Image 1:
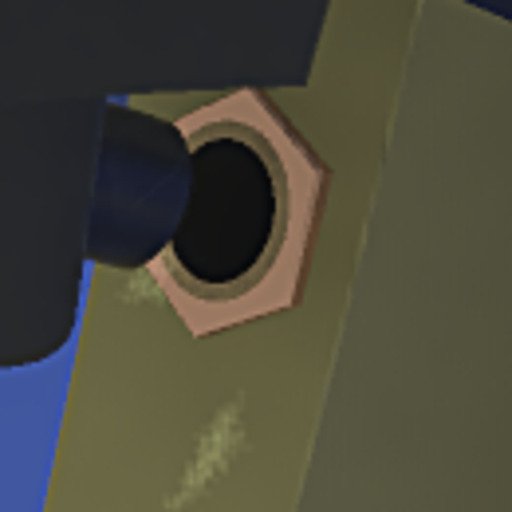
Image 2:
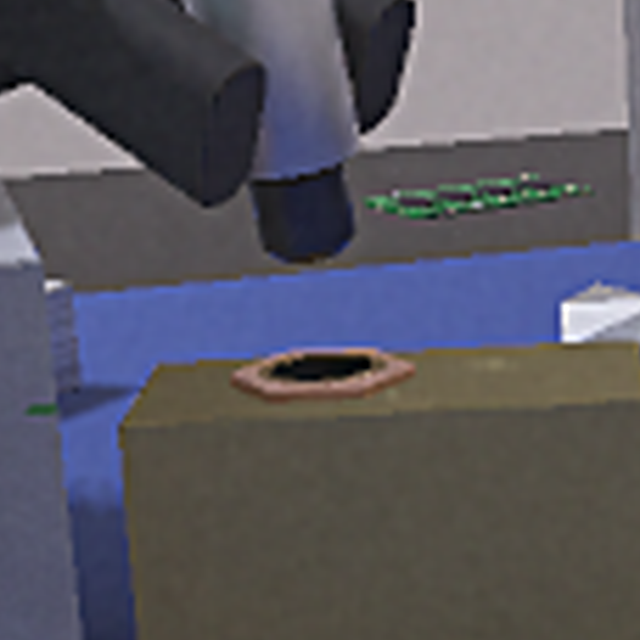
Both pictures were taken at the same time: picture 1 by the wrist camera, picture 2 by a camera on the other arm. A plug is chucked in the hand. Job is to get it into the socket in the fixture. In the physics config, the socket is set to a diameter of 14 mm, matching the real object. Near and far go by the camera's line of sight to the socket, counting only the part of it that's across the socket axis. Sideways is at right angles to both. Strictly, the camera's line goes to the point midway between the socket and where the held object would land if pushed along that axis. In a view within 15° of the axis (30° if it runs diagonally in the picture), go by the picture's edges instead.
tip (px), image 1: (159, 199)
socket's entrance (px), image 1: (219, 210)
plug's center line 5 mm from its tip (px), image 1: (110, 184)
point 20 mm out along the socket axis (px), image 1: (54, 186)
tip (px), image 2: (312, 251)
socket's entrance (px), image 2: (322, 368)
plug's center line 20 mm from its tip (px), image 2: (282, 113)
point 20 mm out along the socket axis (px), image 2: (311, 223)
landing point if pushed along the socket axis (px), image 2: (320, 355)
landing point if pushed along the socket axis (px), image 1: (277, 219)
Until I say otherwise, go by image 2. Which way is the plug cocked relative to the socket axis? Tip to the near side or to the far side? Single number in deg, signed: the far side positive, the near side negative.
+8.4
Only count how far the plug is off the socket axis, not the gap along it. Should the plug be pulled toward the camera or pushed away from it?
pulled
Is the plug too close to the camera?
No.
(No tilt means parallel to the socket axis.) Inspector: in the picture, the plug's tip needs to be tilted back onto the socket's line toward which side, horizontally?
Left
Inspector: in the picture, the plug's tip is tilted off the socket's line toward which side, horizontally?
Right
